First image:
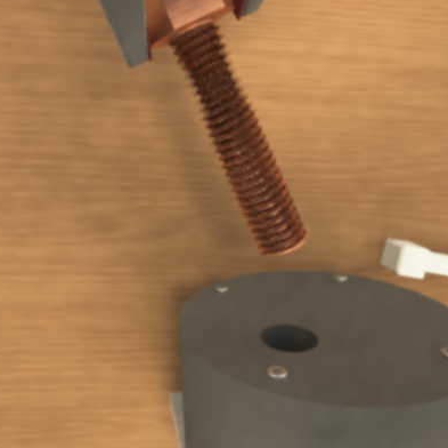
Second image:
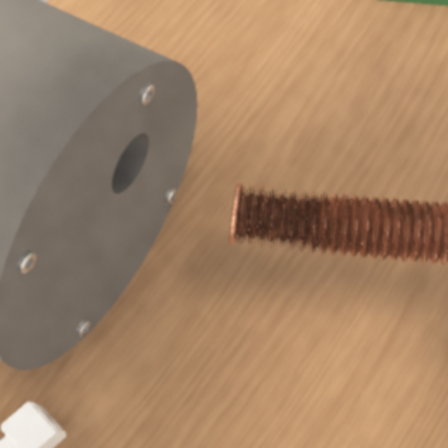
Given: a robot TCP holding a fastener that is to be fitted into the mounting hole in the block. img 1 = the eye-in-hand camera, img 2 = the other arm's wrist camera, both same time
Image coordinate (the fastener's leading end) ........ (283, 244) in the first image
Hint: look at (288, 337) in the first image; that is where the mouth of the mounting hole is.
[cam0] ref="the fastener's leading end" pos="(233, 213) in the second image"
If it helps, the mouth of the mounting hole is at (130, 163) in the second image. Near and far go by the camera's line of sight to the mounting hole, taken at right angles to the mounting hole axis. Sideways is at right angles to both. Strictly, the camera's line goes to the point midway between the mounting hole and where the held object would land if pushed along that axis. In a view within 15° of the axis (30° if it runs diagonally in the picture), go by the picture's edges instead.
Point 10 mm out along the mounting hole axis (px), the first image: (287, 307)
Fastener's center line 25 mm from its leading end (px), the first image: (251, 170)
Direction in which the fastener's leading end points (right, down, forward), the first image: [0.42, 0.90, 0.13]
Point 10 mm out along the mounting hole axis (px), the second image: (163, 180)
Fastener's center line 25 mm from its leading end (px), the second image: (333, 224)
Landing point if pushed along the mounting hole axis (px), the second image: (132, 162)
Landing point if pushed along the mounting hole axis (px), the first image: (285, 337)

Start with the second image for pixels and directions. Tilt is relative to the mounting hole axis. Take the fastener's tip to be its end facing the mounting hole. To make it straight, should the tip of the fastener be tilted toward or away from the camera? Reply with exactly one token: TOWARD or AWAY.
AWAY

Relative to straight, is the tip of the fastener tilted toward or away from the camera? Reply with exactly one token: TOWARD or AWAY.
TOWARD

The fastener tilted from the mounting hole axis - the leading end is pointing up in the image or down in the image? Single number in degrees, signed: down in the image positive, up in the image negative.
19.3

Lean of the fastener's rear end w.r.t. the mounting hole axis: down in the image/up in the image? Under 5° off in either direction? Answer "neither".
Up
